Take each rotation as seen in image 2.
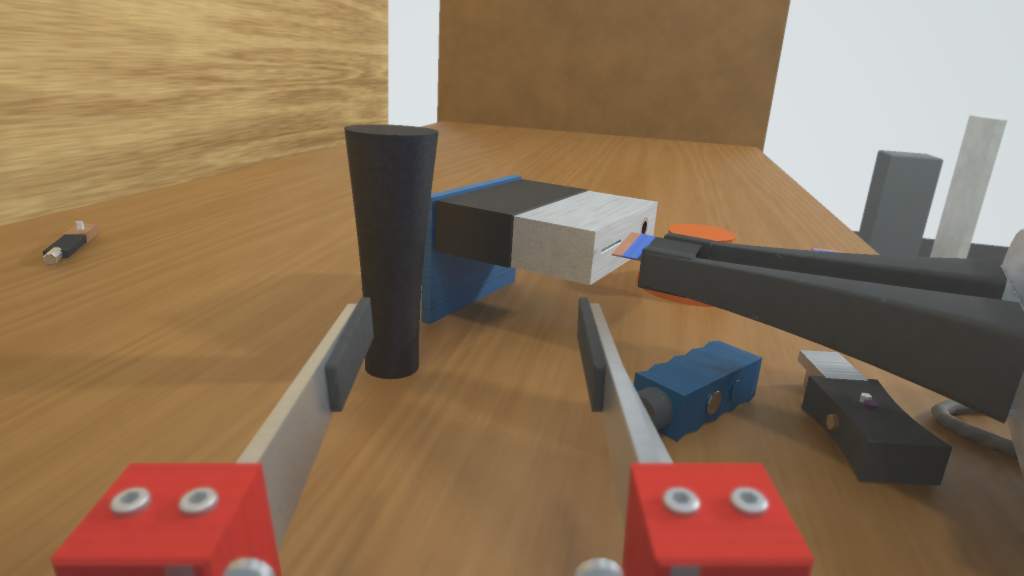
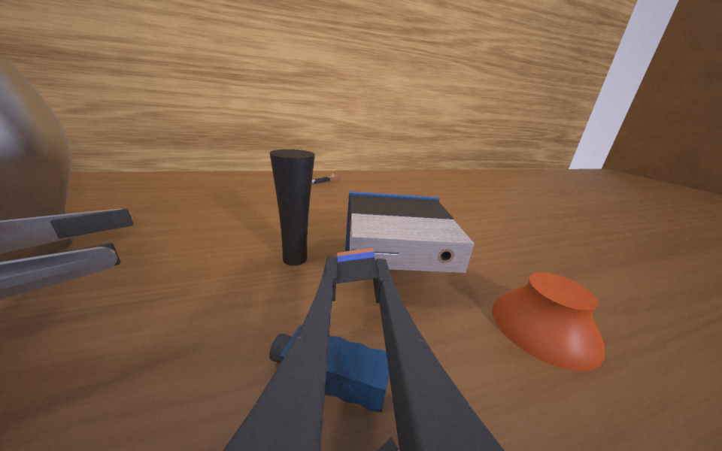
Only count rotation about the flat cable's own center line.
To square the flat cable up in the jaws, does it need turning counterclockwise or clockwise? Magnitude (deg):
12.2° clockwise

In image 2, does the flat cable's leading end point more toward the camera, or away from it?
Away
